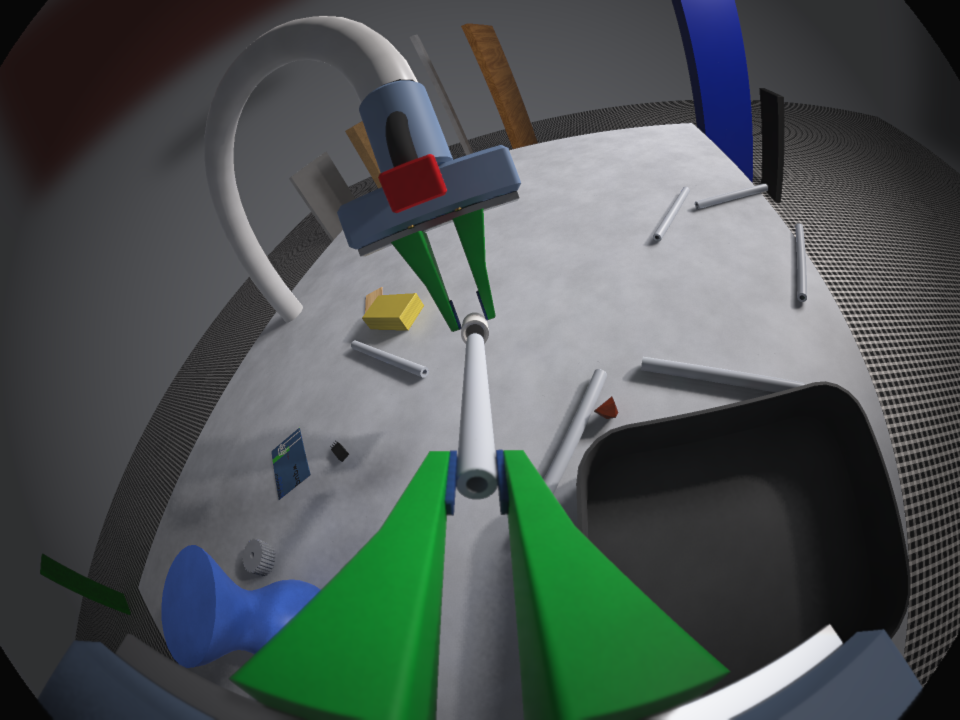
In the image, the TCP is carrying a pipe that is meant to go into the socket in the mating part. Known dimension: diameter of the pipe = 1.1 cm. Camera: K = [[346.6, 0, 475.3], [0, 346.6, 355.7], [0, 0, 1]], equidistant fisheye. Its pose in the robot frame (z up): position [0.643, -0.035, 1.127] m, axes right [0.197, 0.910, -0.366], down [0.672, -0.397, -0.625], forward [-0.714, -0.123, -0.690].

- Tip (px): (475, 342)
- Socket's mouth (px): (474, 333)
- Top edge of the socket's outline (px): (474, 324)
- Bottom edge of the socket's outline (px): (474, 342)
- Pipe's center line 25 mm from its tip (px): (475, 354)
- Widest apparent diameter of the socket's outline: 19 px
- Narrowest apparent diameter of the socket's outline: 18 px
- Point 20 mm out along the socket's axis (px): (475, 341)
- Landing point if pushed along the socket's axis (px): (474, 334)
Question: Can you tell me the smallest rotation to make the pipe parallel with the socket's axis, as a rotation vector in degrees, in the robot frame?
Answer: [0, 0, 0]
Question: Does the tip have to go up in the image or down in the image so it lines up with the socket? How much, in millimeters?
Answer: 0.7 mm up
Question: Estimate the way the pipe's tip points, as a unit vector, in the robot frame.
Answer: [-0.89, 0.00, -0.46]
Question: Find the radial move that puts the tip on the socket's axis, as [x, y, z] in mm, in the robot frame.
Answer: [-0.3, 0.3, 0.6]
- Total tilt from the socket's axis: 0.1°
